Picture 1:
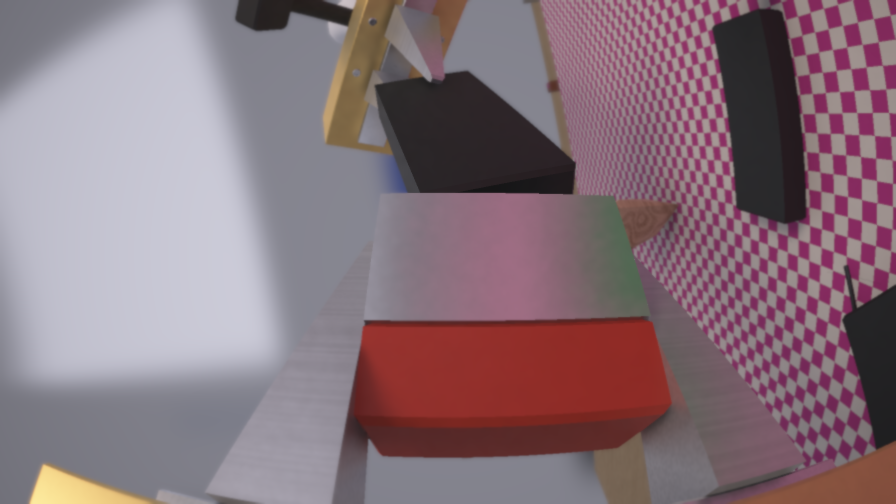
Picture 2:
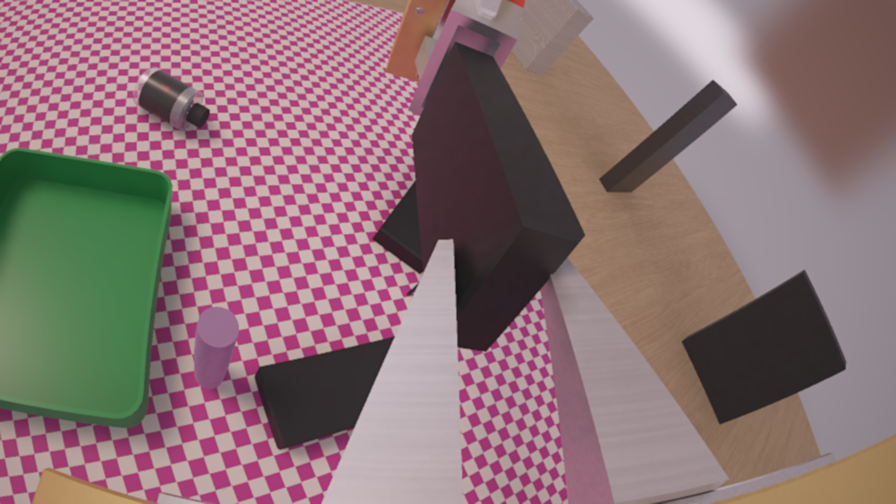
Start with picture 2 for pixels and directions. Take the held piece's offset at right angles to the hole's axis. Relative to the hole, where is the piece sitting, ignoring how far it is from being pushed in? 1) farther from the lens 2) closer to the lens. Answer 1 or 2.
1
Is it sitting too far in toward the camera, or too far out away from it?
Too far out away from it
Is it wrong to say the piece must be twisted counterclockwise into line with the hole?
No
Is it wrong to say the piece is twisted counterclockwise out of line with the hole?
Yes
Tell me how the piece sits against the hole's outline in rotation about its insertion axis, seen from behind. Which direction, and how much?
Clockwise, 3 degrees
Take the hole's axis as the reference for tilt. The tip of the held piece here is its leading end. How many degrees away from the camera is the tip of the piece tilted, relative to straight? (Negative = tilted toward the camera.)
14°
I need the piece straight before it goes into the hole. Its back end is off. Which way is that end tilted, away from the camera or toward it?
Toward the camera.
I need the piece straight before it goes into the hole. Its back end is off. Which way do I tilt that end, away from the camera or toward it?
Away from the camera.
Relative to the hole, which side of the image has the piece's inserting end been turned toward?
Left
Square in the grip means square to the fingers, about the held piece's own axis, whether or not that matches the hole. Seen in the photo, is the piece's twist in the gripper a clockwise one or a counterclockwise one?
It's a clockwise twist.
